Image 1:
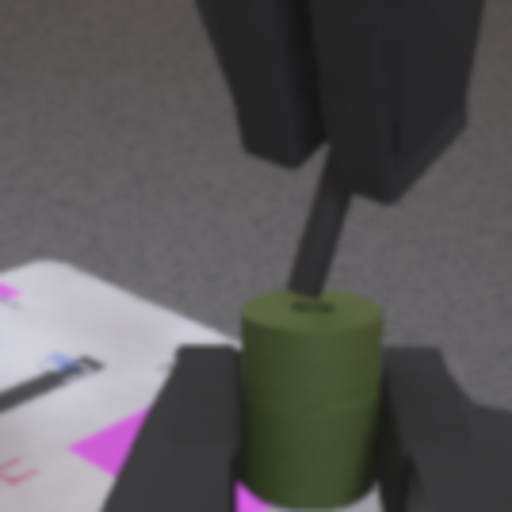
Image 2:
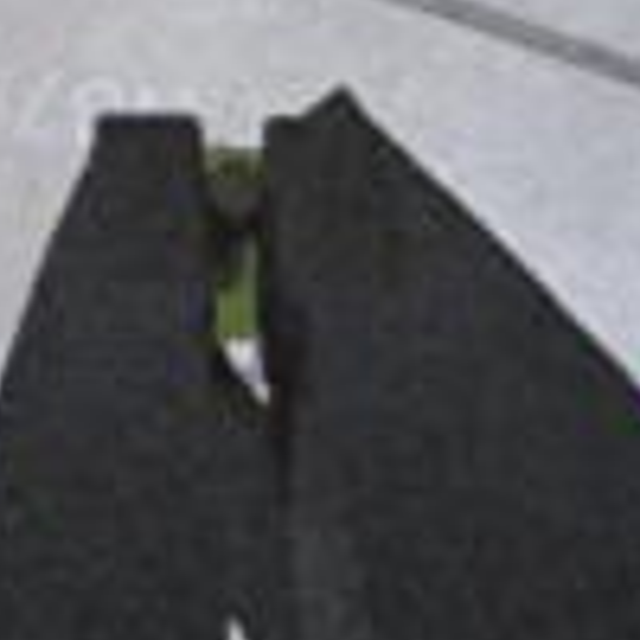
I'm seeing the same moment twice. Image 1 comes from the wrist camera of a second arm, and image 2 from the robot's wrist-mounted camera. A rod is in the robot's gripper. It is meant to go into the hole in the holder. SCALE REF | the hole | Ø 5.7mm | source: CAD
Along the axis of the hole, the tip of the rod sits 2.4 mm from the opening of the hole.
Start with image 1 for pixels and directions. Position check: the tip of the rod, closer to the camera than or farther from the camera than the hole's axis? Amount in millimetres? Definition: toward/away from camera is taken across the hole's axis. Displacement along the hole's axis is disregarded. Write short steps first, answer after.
Tip at (303, 293), hole at (312, 307)
Gap along the axis ≈ 2.4 mm
Pushed straight in, it lands at (302, 312)
Its miss has a component of 5.2 px closer to the camera
Scale that way ≈ 2.31 px/mm
Offset = 5.2 / 2.31 = 2.3 mm
Final answer: 2.3 mm closer
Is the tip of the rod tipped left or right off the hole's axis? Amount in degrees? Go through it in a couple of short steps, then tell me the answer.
Tip at (303, 293)
10 mm back along its center line: (327, 214)
If it were straight, that would be at (305, 211)
The difference has a component of 22.1 px right
At about 8.45 px/mm, that's 22.1 / 8.45 = 2.6 mm
Its tail end leans asin(2.6 / 10) = 15° that way, so its tip points left
Final answer: 15° left
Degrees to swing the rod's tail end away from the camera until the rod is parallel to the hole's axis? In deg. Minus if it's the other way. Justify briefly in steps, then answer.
If it were straight, the rod would be seen about 74° from end-on
It's seen about 80° from end-on
Its tail end leans 80 - 74 = 6° farther from the camera, so its tip points closer to the camera
Final answer: -6
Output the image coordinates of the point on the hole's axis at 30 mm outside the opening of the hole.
(320, 57)
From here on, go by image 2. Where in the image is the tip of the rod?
(219, 271)
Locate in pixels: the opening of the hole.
(220, 242)
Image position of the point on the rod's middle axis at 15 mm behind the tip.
(226, 232)
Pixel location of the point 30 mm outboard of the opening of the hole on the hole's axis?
(166, 241)
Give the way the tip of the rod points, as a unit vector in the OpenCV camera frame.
[0.04, 0.28, 0.96]
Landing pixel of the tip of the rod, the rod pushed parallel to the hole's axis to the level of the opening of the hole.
(223, 270)
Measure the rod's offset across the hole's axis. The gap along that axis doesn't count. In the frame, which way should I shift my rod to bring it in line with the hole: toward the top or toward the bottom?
top
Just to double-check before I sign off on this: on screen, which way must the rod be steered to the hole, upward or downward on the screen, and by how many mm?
Upward, 2.5 mm
